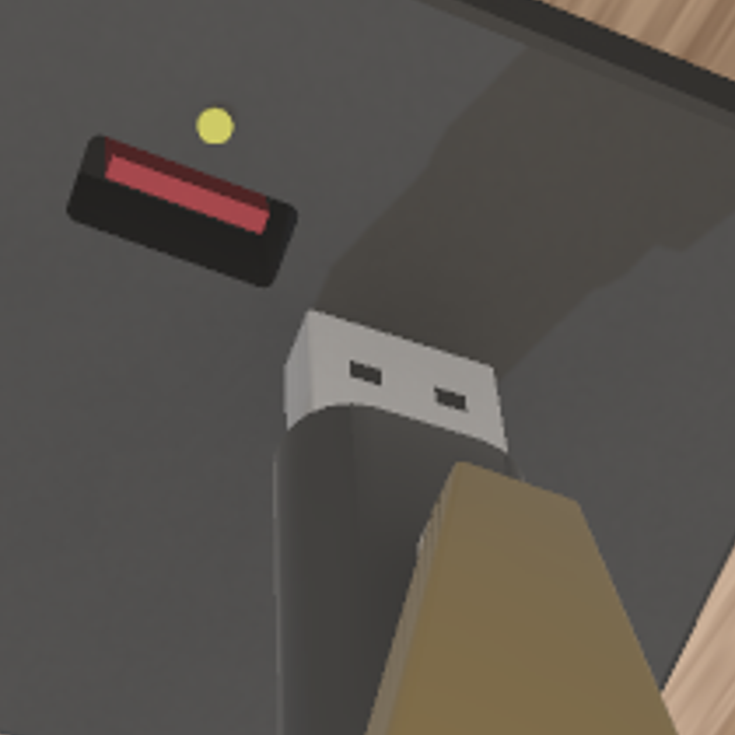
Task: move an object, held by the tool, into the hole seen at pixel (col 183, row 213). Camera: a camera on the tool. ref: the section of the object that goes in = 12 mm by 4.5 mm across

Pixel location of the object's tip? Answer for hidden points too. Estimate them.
(389, 367)
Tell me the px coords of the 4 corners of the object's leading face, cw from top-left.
(308, 306), (494, 365), (466, 425), (283, 369)
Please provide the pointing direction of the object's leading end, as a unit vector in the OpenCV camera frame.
[-0.08, -0.64, 0.76]
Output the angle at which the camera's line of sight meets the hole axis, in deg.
15
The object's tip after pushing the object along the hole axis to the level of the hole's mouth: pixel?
(386, 358)
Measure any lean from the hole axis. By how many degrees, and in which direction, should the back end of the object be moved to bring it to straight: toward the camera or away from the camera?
11°, toward the camera
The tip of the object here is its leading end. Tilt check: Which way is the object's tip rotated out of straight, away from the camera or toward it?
The tip is rotated 11° toward the camera.
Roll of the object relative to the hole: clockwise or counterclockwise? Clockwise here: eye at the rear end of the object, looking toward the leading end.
Counterclockwise
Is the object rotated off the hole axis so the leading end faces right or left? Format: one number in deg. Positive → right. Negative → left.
+6
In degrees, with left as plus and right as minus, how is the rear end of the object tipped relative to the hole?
+6°
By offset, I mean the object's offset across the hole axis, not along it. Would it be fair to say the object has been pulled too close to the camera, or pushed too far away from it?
pushed
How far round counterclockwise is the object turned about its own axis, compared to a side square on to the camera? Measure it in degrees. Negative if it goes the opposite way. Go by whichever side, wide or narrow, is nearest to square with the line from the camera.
-26
